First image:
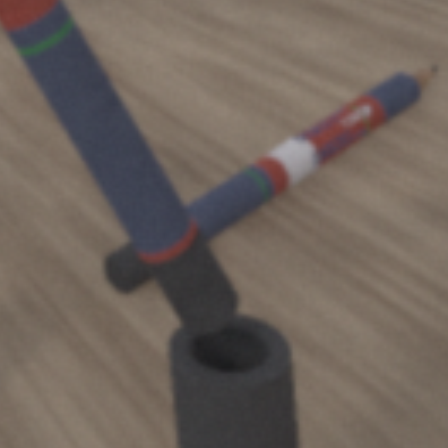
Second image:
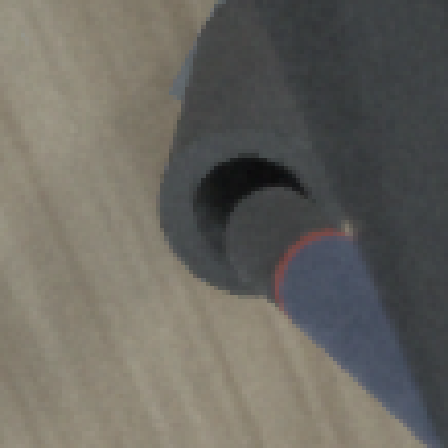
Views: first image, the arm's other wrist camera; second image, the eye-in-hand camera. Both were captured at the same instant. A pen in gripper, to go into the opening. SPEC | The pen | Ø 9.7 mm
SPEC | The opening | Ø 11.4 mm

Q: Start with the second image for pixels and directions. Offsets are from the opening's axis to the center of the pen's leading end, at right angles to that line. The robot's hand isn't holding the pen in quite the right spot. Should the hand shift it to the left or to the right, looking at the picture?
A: It should shift it to the left.
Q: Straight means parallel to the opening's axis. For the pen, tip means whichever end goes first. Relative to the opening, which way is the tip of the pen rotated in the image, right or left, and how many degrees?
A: Left, 23.3 degrees
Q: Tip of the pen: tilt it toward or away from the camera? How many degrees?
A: Toward, 6.7°
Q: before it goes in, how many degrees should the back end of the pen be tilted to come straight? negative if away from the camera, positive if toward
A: -6.7°
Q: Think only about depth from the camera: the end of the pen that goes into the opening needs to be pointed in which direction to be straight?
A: Toward the camera
